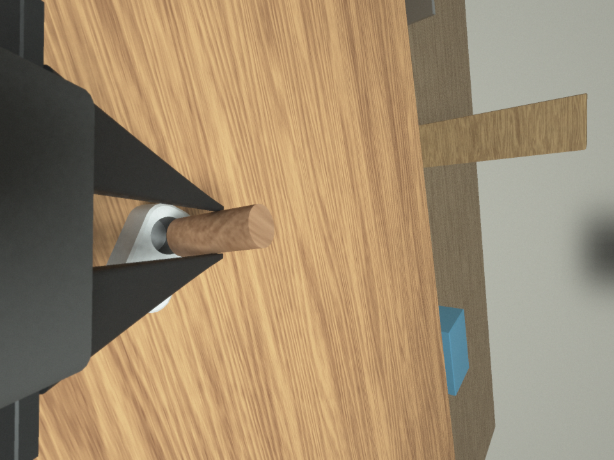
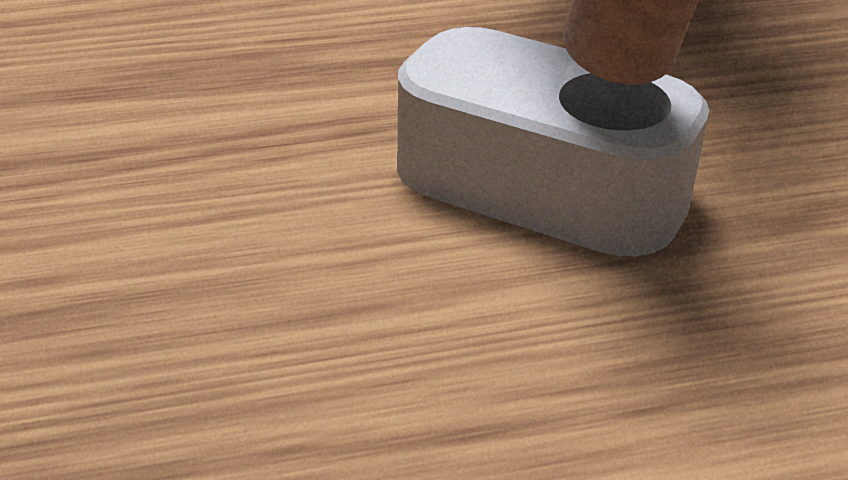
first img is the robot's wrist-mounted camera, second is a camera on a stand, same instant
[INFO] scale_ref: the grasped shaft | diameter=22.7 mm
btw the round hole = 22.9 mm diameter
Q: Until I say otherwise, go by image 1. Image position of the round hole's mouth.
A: (169, 235)

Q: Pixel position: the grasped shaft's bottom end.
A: (182, 237)

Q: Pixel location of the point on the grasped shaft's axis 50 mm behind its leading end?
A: (252, 227)

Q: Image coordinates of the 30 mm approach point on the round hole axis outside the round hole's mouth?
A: (197, 236)

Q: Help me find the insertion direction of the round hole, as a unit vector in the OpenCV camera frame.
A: [-0.76, -0.01, 0.65]

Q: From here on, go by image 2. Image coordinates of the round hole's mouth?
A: (614, 100)

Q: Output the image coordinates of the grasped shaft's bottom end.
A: (619, 44)

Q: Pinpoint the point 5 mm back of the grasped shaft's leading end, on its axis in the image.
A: (625, 24)

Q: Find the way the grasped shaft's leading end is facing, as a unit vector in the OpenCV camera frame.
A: [-0.13, 0.63, 0.77]

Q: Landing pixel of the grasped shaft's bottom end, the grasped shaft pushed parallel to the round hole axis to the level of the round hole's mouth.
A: (611, 102)

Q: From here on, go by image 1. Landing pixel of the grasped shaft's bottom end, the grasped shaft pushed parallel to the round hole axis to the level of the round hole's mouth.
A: (170, 236)

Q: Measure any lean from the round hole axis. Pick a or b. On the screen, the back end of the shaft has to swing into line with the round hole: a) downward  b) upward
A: a

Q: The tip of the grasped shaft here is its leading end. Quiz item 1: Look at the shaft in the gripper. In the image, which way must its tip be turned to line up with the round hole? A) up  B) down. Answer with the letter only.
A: A

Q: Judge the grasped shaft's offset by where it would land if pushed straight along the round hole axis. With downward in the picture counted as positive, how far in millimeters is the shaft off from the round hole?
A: +1 mm

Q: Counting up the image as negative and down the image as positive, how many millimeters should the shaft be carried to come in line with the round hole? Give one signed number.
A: -1 mm

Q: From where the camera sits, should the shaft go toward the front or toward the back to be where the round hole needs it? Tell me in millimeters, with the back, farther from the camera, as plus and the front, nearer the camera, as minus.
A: -1 mm

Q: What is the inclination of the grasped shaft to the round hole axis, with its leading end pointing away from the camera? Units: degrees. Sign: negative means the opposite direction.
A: -12

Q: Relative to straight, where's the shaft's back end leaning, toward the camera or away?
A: It's leaning away from the camera.

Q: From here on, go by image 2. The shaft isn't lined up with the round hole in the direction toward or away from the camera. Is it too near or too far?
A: Too near

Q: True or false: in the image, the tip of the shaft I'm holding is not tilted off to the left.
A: False
